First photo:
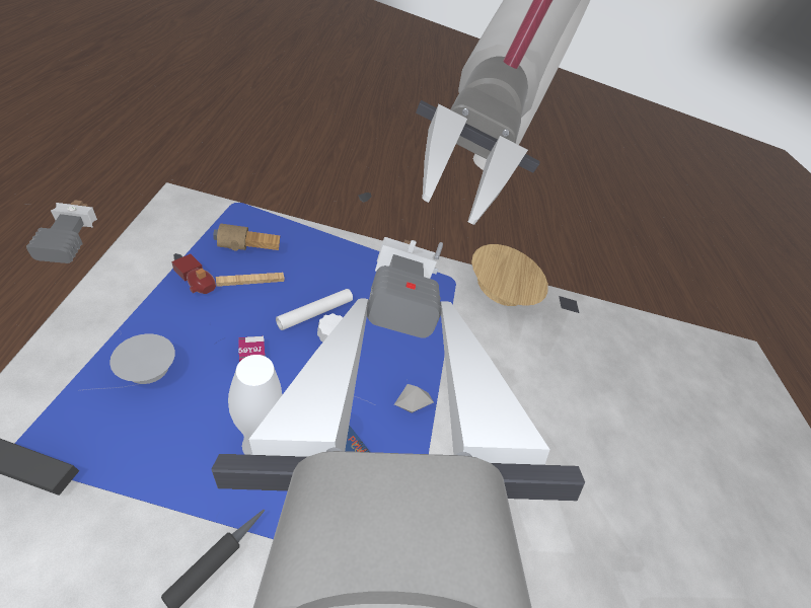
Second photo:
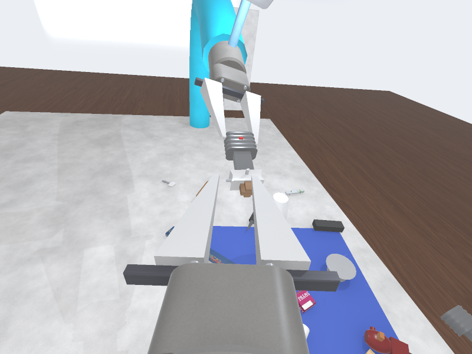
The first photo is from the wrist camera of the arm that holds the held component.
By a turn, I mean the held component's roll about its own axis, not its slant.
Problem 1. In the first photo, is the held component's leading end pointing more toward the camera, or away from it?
Away

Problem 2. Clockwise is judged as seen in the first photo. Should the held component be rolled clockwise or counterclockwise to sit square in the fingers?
Counterclockwise
